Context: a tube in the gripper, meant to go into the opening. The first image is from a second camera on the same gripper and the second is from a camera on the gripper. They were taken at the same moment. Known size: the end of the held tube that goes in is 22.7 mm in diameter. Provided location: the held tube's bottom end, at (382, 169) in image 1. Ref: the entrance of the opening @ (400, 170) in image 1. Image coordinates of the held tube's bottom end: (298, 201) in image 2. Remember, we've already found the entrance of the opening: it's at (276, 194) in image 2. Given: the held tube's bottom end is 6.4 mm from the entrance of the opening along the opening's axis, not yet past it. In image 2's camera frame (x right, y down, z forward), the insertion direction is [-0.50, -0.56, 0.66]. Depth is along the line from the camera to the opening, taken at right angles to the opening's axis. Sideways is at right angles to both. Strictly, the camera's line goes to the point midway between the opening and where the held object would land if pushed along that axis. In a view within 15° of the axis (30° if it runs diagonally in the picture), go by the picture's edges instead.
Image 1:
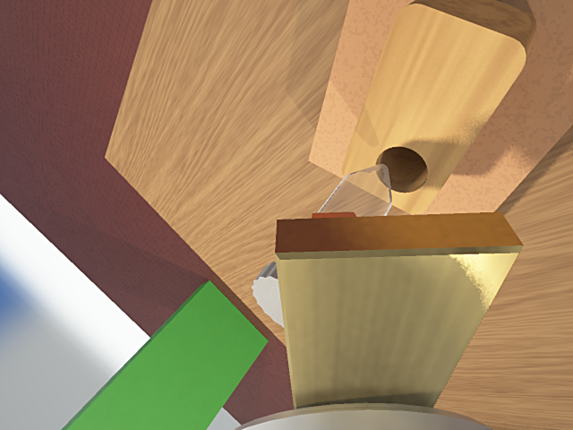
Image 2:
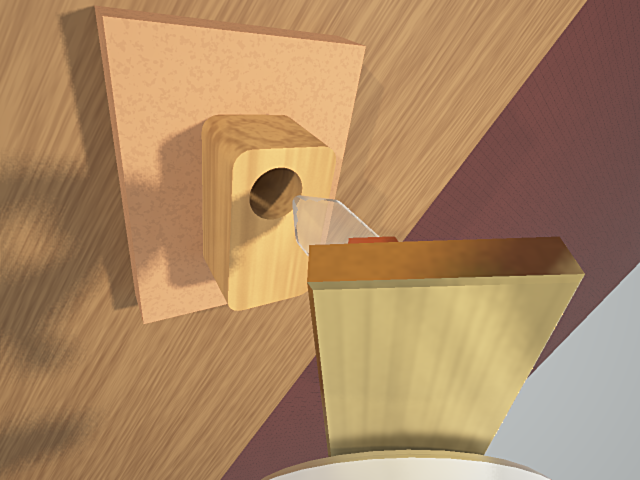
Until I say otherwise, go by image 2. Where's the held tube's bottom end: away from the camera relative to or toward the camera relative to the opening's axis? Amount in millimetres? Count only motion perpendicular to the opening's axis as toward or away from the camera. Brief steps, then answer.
Image 2: leading end at (298, 201), opening at (276, 194)
Image 1: leading end at (382, 169), opening at (400, 170)
Let g be the gap along the axis, d the offset away from image 2's camera, and s the offset to the right in image 2
s ≈ 4.7 mm
In image 2 it looks 8.1 mm out along the axis: 0.61 g + 0.79 d - 0.02 s = 8.1
In image 1 it looks 3.5 mm out along the axis: 0.57 g - 0.55 d + 0.61 s = 3.5
Solving: g = 6.4 mm, d = 5.5 mm
Answer: away, 5.5 mm
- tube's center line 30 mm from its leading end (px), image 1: (356, 209)
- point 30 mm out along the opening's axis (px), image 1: (376, 207)
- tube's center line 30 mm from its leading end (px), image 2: (334, 239)
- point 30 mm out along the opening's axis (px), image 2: (311, 232)
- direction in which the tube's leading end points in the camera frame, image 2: [-0.48, -0.55, 0.69]
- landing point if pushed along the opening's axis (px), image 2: (291, 194)
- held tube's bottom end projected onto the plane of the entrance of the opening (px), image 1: (387, 162)
